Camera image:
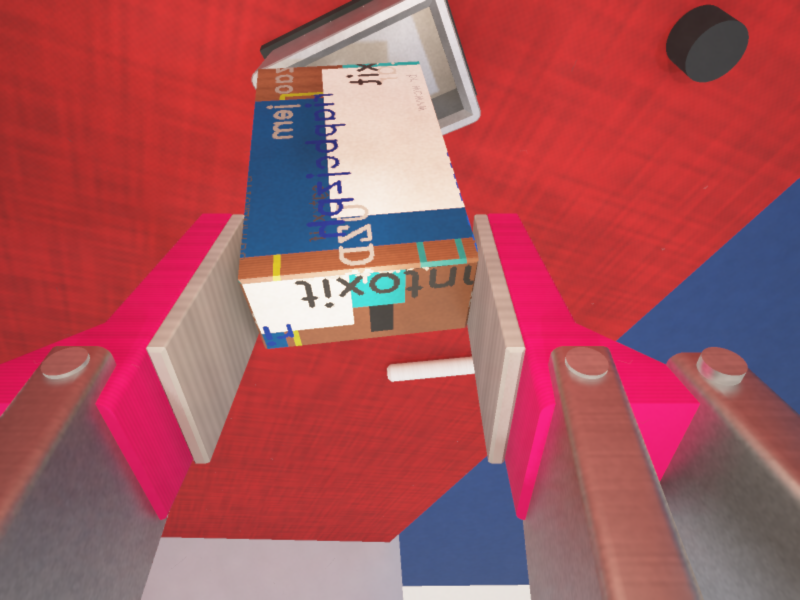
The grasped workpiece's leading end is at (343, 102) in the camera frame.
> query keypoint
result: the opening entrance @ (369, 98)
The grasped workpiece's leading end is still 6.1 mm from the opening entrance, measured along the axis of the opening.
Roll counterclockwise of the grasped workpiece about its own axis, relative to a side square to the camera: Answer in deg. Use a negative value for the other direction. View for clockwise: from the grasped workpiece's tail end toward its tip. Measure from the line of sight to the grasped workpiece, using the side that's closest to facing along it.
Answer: -1
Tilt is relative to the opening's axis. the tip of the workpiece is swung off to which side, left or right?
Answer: left
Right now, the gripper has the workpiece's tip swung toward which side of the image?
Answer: Left
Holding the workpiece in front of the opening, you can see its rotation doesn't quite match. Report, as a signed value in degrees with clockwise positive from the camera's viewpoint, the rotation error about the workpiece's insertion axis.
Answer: +23 degrees
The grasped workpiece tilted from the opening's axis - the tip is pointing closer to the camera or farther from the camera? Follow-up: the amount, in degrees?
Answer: Closer, 11°
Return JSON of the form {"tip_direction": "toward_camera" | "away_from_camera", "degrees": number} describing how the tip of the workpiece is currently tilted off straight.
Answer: {"tip_direction": "toward_camera", "degrees": 11}
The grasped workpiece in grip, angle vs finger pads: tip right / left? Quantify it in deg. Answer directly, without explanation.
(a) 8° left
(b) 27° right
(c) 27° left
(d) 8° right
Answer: a
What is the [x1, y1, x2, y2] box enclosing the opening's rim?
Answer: [268, 7, 464, 172]
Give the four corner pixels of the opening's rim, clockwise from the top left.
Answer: (268, 84), (429, 7), (464, 111), (319, 172)
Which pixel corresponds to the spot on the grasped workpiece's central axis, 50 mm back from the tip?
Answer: (357, 229)
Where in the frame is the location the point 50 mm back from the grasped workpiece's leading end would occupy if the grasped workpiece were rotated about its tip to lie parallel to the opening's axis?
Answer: (322, 184)
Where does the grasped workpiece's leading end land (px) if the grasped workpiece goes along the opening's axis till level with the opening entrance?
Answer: (345, 95)
